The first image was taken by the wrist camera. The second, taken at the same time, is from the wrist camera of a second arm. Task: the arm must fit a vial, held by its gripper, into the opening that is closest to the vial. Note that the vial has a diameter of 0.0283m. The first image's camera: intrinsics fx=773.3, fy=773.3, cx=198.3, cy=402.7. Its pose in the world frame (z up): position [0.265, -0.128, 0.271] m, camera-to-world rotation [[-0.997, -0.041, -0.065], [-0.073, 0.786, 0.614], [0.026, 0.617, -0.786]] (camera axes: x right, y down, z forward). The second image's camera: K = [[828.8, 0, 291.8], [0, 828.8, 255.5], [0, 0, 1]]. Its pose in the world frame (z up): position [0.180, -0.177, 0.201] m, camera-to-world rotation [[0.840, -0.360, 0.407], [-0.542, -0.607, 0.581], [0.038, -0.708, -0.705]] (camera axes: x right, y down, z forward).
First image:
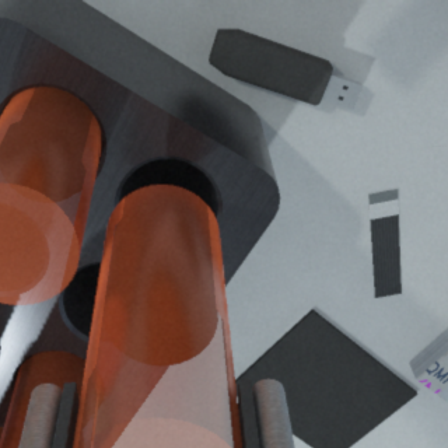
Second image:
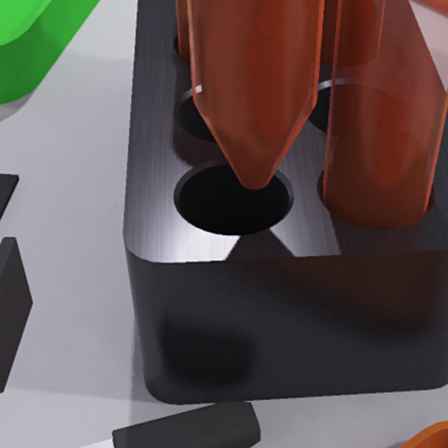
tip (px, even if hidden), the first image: [164, 197]
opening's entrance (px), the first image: [168, 209]
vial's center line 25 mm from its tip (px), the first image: [163, 238]
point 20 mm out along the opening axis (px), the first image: [168, 240]
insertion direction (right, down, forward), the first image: [-0.03, -0.62, 0.79]
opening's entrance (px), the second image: [234, 194]
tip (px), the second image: [254, 180]
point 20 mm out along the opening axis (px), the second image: [233, 132]
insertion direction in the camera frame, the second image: [-0.04, 0.71, 0.71]
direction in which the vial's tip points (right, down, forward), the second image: [-0.04, 0.71, 0.71]
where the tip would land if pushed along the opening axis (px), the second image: [254, 209]
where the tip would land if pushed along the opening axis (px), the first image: [164, 183]
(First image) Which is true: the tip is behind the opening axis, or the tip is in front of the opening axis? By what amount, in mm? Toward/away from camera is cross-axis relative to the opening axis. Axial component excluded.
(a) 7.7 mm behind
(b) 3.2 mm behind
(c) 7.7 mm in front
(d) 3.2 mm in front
c
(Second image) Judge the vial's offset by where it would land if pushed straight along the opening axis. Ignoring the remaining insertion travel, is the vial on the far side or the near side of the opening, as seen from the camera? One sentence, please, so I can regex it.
It is on the near side.
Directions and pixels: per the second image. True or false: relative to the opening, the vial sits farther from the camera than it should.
False
